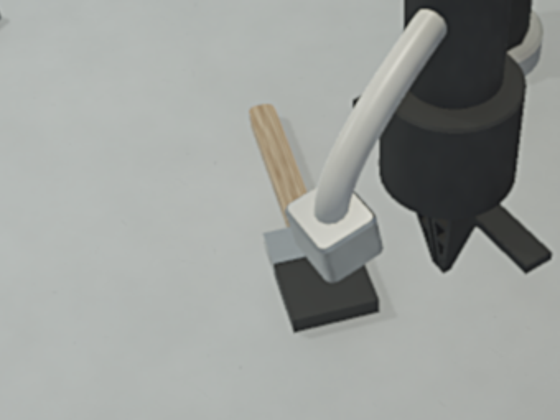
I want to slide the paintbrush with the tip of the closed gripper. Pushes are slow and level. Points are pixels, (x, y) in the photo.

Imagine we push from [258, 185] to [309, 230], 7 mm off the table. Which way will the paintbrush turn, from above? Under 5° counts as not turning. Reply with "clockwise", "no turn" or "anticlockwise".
clockwise
